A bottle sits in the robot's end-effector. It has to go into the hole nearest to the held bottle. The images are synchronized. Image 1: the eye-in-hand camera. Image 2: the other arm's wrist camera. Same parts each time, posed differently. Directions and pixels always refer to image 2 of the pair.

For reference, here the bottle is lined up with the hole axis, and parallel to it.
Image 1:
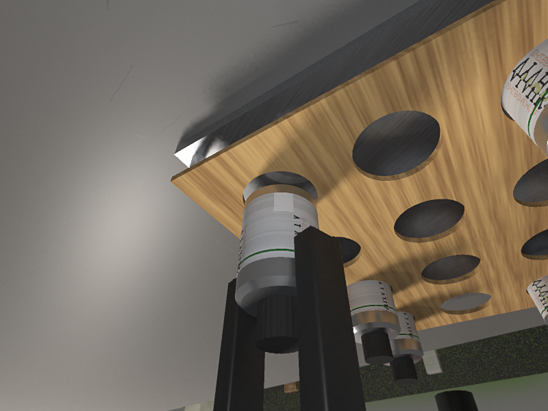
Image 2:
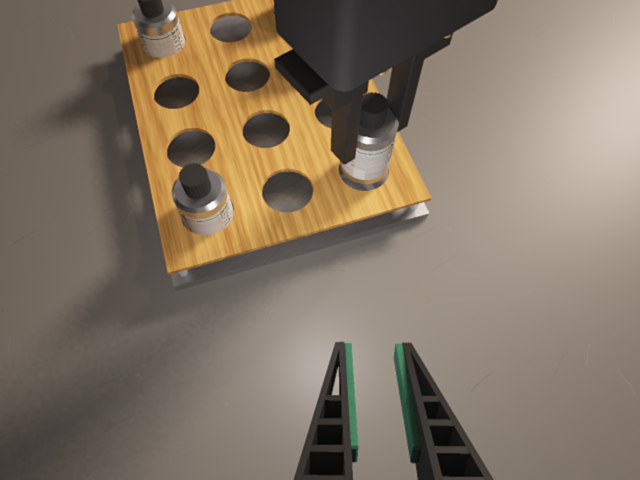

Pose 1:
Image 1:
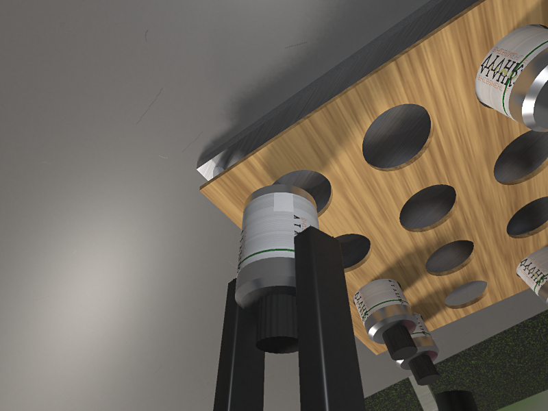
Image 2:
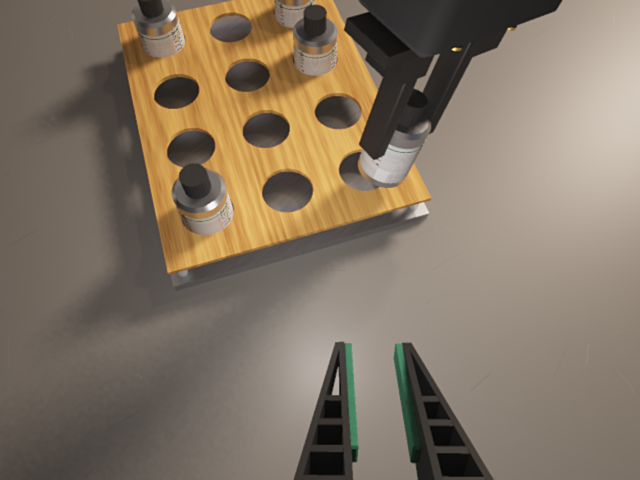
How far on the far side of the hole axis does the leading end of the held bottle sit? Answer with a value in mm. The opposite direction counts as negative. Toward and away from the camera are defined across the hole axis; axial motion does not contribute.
-7.3
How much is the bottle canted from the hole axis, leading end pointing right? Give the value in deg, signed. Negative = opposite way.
-9
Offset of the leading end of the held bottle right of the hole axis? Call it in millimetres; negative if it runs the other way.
10.1
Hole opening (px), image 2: [363, 169]
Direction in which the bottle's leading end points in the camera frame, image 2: [-0.19, 0.55, 0.82]
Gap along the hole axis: 12.1 mm

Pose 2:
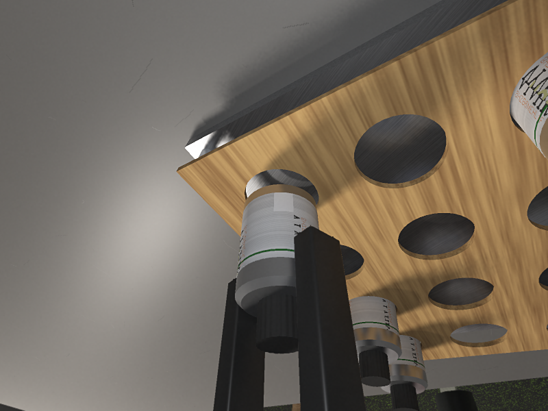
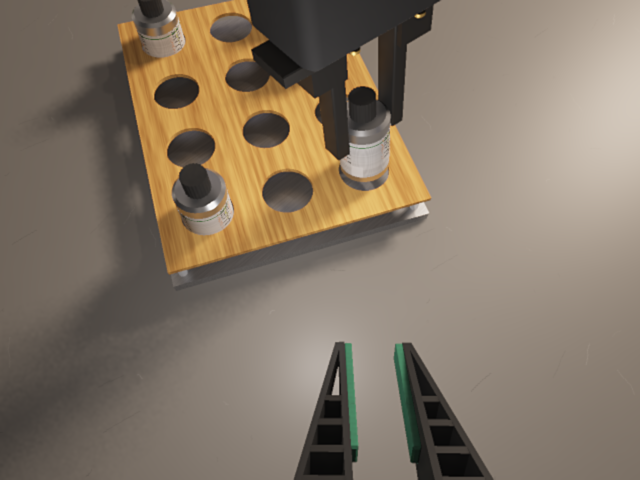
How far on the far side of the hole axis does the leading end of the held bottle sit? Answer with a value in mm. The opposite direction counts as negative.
0.1
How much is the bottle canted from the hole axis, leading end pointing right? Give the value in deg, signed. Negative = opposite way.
7
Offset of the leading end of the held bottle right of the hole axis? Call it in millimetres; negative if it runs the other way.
0.0
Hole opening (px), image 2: [363, 169]
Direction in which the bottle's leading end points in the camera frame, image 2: [0.10, 0.53, 0.85]
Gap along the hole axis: 4.4 mm

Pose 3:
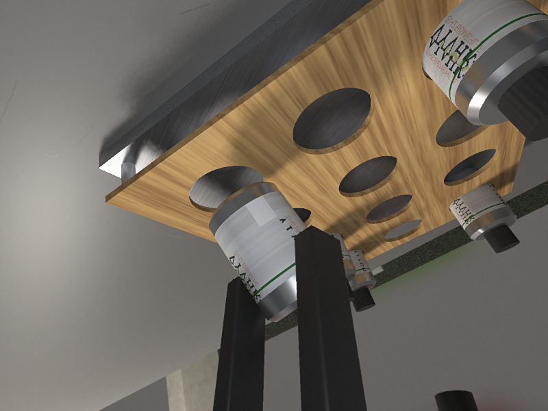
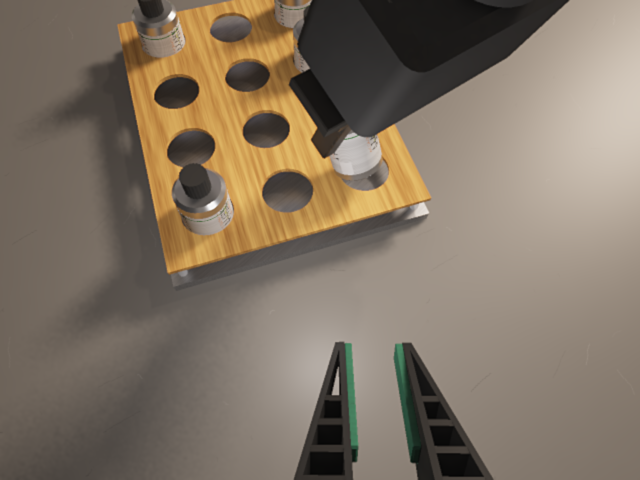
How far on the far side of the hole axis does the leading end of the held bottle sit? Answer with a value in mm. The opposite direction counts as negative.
-5.3
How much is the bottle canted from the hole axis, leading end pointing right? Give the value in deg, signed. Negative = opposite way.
17
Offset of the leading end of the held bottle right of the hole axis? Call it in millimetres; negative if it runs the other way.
-3.4
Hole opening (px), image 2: [363, 169]
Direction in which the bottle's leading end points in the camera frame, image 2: [0.25, 0.65, 0.71]
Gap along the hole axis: 10.3 mm

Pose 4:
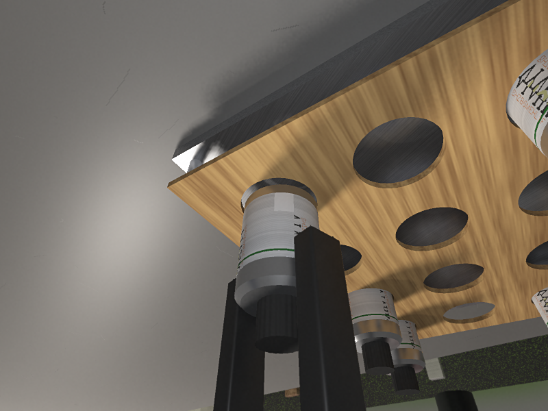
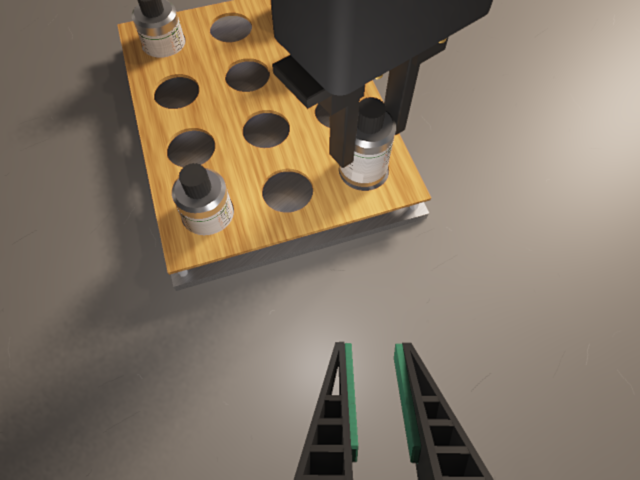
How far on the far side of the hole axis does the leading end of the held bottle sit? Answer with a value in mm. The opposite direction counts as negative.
0.4
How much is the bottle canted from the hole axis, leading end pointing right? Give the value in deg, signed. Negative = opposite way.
0
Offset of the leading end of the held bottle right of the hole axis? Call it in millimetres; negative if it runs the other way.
-0.7
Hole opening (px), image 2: [363, 169]
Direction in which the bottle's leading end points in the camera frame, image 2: [-0.01, 0.45, 0.89]
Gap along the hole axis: 0.2 mm
